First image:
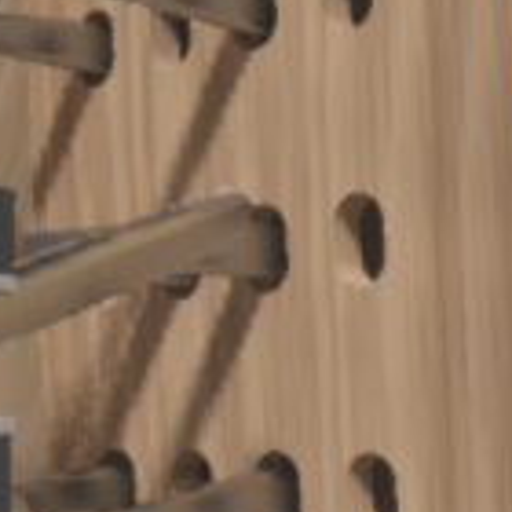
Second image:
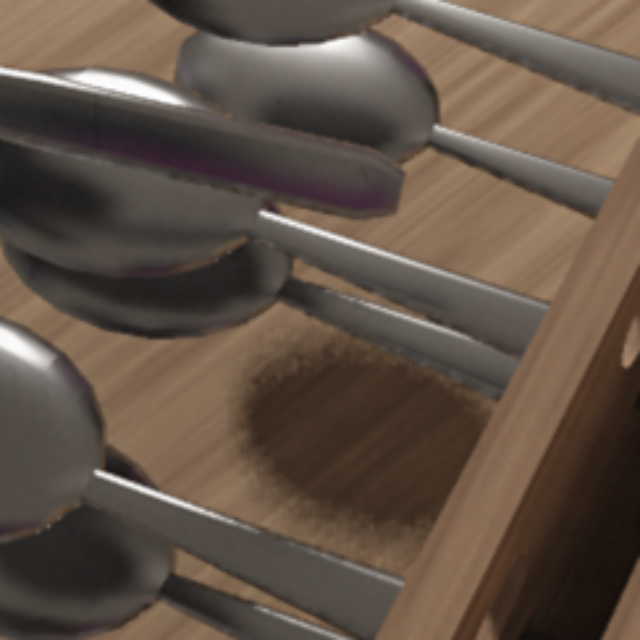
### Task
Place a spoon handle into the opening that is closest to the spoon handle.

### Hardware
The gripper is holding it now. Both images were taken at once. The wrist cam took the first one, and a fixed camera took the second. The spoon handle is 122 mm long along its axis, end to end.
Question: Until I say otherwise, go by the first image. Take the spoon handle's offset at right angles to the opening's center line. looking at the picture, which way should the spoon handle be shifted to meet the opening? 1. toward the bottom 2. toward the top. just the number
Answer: 1

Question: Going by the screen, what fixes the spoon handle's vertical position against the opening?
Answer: Bring it lower

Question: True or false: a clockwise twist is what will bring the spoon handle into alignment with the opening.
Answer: False

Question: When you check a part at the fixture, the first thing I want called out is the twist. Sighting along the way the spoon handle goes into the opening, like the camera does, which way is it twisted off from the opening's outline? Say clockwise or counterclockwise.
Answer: clockwise

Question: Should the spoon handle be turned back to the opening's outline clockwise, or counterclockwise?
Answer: counterclockwise

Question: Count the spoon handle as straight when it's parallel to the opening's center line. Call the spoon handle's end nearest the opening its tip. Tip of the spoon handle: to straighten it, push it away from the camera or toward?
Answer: Toward

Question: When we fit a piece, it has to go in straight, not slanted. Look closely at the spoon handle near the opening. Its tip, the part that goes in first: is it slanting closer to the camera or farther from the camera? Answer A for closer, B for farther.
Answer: B

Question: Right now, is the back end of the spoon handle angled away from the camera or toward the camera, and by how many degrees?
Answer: Toward the camera, 11 degrees

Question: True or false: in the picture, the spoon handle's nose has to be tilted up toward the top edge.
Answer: False

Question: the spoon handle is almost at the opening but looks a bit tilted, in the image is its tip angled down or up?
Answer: its tip is angled up.

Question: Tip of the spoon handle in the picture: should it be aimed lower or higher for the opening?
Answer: lower
